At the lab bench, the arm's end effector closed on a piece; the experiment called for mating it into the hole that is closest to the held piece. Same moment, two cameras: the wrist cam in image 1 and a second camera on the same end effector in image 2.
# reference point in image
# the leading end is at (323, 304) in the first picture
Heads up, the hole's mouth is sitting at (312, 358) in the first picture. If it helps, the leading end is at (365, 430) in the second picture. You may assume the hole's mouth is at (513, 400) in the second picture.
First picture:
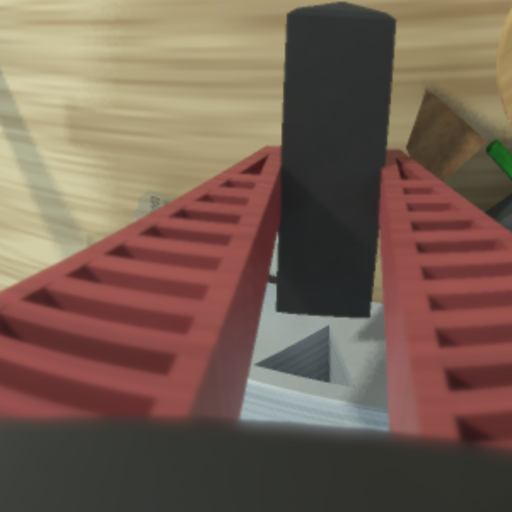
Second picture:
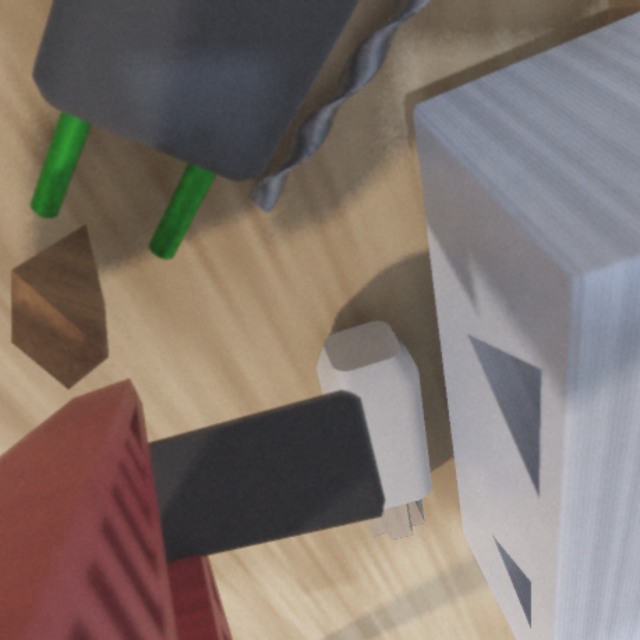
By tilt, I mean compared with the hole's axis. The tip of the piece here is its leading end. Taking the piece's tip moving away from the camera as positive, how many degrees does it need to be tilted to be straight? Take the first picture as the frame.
2°
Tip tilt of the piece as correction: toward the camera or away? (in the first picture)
As correction, the tip should be tilted 2° away from the camera.
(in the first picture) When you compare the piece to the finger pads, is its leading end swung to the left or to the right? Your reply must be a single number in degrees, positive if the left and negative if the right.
2
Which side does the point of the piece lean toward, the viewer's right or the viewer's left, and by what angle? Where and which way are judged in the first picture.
The viewer's left, 2°
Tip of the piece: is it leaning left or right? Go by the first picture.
Left.
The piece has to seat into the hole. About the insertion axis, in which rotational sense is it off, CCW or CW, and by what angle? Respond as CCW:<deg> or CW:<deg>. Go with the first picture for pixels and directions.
CCW:14
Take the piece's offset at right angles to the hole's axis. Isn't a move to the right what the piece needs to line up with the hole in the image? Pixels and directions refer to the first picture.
No
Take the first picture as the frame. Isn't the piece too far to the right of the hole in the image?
Yes
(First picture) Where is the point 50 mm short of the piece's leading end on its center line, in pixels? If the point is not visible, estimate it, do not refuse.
(336, 106)
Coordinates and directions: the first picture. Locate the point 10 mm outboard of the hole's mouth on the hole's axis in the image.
(313, 330)
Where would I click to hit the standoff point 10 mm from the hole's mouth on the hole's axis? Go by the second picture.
(434, 424)
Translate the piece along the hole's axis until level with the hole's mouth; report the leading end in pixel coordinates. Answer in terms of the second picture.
(510, 385)
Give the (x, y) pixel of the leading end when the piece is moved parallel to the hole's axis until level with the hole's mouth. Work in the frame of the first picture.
(322, 358)
